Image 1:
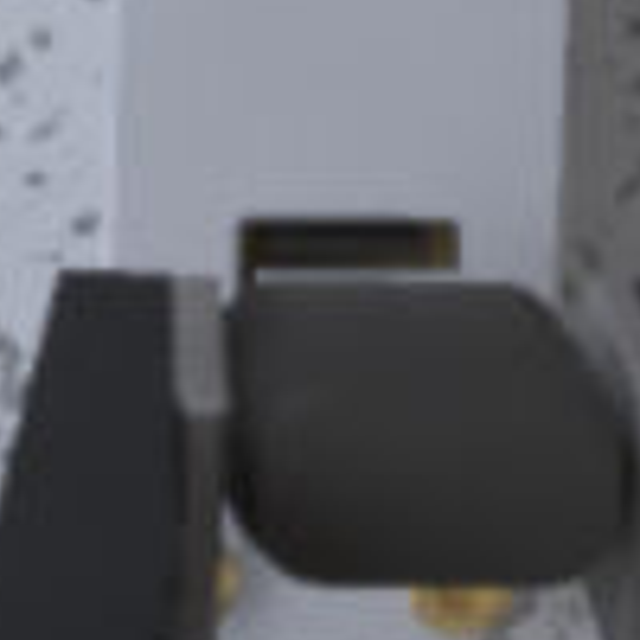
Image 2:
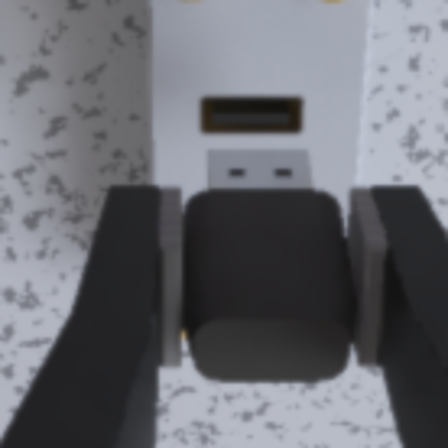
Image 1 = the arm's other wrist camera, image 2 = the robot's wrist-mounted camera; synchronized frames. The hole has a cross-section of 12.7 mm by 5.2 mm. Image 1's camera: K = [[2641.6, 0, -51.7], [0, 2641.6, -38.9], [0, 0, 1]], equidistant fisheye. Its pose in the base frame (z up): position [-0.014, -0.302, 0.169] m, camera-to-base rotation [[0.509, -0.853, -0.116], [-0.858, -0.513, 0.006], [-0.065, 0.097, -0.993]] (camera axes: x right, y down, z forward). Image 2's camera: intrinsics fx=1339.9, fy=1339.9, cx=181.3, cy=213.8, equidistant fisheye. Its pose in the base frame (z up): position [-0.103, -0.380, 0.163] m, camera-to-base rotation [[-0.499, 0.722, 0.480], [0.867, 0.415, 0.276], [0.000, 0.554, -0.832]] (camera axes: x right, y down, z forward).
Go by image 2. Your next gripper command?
It's lined up and straight, so guide it straight in.
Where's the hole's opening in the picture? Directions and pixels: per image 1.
(347, 264)
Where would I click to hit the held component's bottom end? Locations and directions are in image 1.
(362, 311)
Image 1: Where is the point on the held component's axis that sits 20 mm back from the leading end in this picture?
(402, 407)
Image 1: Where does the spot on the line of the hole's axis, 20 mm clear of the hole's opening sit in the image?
(379, 345)
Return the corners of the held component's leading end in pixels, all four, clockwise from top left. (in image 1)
(254, 269), (473, 272), (468, 352), (251, 349)
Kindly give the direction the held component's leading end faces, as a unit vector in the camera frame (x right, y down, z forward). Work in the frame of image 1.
[0.06, -0.10, 0.99]
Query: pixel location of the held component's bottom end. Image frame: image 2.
(257, 163)
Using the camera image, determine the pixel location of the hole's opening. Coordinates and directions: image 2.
(251, 115)
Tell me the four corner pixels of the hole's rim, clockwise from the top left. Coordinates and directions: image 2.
(201, 97), (303, 97), (301, 133), (200, 133)
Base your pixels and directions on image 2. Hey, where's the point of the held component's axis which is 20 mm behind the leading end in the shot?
(265, 262)
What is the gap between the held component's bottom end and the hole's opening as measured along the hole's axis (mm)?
12
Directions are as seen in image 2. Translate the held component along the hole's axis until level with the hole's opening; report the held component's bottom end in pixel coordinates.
(252, 114)
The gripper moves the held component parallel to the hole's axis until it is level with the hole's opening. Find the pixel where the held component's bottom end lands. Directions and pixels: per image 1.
(344, 265)
